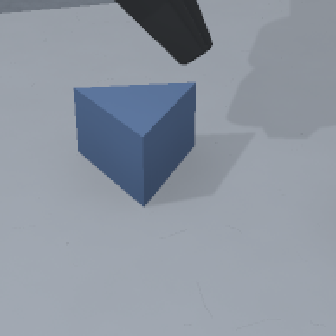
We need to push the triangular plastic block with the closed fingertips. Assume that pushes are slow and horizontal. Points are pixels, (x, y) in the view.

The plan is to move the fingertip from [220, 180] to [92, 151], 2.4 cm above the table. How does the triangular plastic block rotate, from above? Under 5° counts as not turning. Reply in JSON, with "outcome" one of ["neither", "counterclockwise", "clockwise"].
{"outcome": "clockwise"}

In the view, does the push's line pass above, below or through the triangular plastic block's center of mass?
Below it

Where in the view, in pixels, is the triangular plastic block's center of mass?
[138, 134]

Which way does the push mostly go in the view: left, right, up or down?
left
